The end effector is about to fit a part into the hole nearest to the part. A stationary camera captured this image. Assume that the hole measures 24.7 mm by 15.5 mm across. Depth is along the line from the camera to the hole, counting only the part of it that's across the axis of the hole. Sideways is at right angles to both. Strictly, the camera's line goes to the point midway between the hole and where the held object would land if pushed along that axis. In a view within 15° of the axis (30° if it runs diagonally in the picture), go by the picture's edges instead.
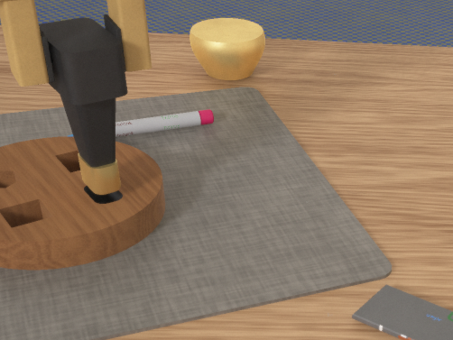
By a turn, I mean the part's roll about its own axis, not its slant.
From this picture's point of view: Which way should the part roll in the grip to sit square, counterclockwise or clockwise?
clockwise

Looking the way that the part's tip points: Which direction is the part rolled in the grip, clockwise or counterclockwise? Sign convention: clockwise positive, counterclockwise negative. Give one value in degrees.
-7
